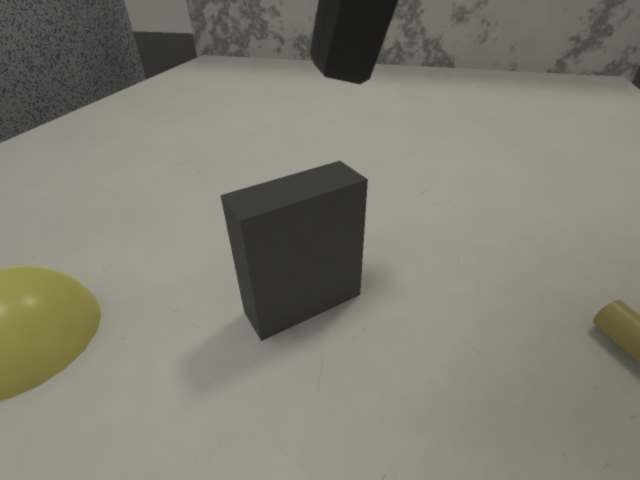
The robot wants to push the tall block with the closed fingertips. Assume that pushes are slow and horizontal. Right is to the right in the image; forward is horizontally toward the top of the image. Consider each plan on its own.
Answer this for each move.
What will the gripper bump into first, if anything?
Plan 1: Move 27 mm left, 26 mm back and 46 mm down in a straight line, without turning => Nothing
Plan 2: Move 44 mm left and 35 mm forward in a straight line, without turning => Nothing
